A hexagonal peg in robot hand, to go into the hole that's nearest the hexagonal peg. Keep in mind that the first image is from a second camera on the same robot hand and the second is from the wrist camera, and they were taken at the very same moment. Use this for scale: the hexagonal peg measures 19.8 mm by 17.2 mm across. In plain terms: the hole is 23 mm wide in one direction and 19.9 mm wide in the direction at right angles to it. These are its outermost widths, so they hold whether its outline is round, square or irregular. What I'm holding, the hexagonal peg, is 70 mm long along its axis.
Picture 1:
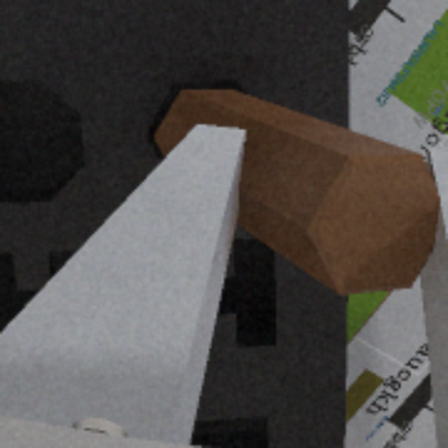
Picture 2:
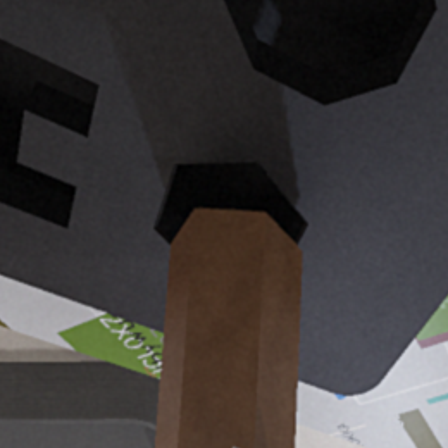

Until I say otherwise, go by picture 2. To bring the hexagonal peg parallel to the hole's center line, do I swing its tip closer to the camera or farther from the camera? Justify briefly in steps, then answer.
Tip at (237, 243)
30 mm back along its center line: (226, 429)
If it were straight, that would be at (216, 395)
The difference has a component of 38.7 px farther from the camera
At about 4.65 px/mm, that's 38.7 / 4.65 = 8.3 mm
Its back end leans asin(8.3 / 30) = 16° that way, so its tip points closer to the camera
So: farther
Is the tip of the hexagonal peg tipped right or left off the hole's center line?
left
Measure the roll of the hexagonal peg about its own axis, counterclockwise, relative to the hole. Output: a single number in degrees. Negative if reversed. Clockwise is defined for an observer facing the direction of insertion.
-6
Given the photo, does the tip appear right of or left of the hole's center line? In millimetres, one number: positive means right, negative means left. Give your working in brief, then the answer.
Tip at (237, 243), hole at (230, 226)
Gap along the axis ≈ 4.2 mm
Pushed straight in, it lands at (239, 224)
Its miss has a component of 8.8 px right
Scale that way ≈ 6.7 px/mm
Offset = 8.8 / 6.7 = 1.3 mm
So: +1.3
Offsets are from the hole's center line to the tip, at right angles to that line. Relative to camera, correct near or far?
Far
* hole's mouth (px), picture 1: (207, 134)
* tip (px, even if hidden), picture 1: (204, 135)
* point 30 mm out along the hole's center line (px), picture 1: (219, 191)
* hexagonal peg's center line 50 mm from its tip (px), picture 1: (316, 192)
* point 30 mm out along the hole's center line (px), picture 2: (209, 372)
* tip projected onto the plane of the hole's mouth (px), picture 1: (202, 128)
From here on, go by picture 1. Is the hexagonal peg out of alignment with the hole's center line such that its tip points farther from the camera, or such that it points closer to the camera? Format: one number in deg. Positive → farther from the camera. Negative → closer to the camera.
+5
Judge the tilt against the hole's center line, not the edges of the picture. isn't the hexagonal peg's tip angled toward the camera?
no
